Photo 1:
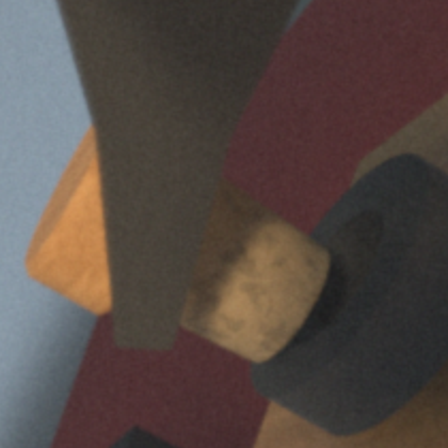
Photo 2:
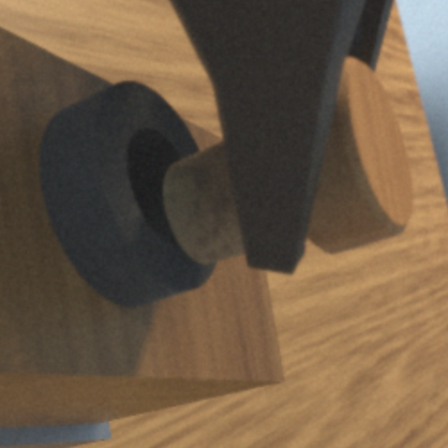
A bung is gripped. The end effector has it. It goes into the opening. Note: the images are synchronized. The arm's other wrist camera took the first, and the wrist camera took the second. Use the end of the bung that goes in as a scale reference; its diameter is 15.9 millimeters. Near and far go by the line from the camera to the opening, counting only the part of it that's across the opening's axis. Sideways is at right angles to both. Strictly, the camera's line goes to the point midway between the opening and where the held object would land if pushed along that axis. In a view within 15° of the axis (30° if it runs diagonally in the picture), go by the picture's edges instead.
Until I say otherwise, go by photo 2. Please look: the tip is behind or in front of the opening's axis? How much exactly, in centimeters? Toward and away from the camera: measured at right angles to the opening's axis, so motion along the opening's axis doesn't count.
0.16 cm behind

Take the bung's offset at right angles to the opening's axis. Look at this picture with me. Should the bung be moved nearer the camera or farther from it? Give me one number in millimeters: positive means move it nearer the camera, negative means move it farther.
+1.6 mm

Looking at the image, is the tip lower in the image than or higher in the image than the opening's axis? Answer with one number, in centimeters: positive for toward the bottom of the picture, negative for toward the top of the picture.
0.48

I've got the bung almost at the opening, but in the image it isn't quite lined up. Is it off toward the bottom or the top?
bottom

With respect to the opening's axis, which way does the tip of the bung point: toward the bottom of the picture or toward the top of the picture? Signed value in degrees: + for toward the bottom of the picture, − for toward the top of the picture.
0

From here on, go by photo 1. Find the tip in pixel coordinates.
(287, 304)

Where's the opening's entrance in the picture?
(331, 277)

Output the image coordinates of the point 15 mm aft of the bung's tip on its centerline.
(174, 239)

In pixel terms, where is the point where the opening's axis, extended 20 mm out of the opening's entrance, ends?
(178, 186)

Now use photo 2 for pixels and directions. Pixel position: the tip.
(193, 213)

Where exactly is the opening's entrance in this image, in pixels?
(163, 186)

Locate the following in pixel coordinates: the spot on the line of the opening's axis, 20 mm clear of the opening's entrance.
(291, 136)

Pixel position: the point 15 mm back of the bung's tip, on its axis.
(288, 179)

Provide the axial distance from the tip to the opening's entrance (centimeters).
0.21

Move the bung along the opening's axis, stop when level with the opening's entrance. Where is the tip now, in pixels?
(180, 218)

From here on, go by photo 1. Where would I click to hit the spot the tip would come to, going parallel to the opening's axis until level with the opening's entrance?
(302, 313)

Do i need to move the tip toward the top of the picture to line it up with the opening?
Yes

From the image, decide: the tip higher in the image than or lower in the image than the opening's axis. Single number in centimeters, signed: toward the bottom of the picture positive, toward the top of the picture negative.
0.49
